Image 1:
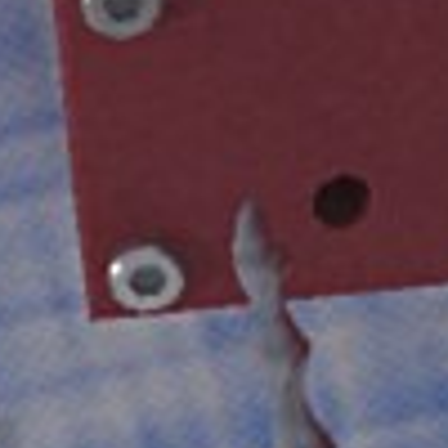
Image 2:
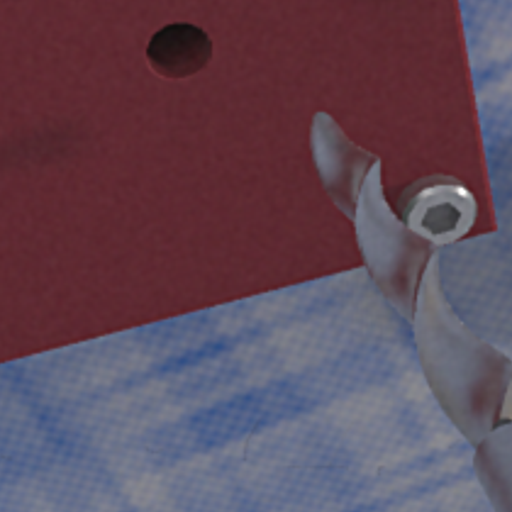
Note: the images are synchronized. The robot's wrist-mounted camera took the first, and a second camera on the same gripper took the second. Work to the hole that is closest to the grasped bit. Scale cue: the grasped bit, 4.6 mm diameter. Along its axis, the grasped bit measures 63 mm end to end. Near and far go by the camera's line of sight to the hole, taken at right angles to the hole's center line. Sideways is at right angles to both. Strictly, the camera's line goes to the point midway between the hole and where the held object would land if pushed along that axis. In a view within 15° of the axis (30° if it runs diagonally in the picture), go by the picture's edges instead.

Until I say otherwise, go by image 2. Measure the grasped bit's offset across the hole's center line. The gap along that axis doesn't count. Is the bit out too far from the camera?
Yes
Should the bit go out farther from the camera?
No
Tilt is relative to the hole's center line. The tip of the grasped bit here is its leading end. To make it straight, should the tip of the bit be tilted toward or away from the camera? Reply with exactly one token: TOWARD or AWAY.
TOWARD
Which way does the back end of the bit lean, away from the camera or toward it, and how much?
Toward the camera, 6 degrees.
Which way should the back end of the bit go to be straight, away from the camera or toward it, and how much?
Away from the camera, 6 degrees.
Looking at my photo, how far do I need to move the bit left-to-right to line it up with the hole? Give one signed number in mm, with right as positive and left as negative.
-8.4 mm
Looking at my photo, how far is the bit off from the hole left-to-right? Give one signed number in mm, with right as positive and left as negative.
+8.4 mm
